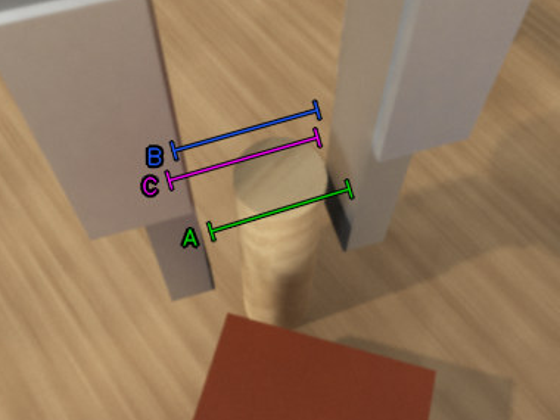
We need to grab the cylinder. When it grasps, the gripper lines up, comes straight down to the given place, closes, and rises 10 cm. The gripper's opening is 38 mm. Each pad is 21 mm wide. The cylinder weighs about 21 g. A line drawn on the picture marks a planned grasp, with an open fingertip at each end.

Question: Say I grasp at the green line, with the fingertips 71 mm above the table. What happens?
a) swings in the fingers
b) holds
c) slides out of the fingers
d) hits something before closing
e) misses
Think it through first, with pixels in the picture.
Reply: Open fingertips: [211, 231] and [349, 189]
Way in: clear.
The fingers overlap it by 16 mm from their tips.
Width at the pads: 22 mm
Once gripped, the pads press on it head-on.
Weight: about 21 g
Center of mass: [278, 250], 2 mm horizontally from the middle of where it's gripped
The pads can hold that.
Answer: b
